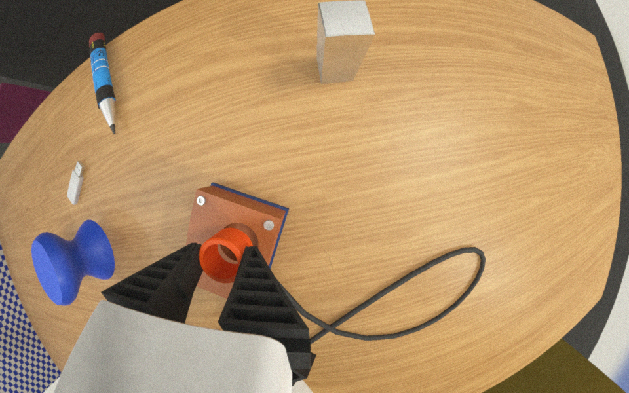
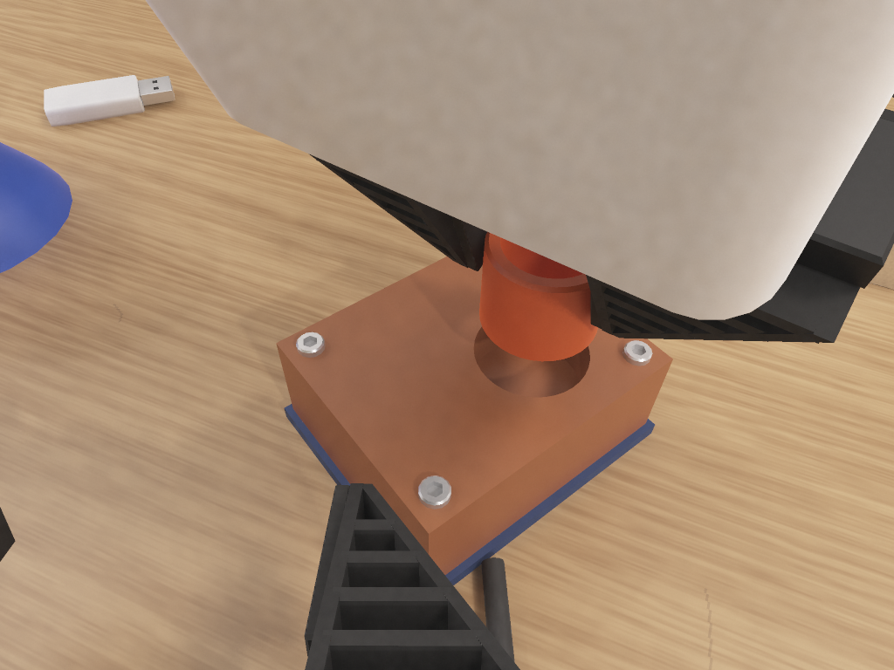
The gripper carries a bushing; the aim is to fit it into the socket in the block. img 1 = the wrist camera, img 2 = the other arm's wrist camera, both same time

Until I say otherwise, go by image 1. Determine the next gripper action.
It's lined up and straight, so push it straight in.
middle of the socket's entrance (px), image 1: [238, 242]
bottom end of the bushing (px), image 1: [232, 248]
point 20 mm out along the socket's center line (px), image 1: [227, 254]
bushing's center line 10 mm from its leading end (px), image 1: [226, 255]
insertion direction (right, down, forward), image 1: [0.00, -0.13, 0.99]
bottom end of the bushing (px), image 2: [538, 315]
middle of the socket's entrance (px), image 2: [531, 350]
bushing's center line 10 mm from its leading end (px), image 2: [544, 280]
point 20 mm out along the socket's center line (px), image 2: [543, 284]
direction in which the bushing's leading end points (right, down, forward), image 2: [-0.02, 0.66, 0.75]
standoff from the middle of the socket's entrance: 11 mm
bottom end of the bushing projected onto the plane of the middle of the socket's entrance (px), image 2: [532, 349]
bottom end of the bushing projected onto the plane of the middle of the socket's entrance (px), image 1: [238, 242]
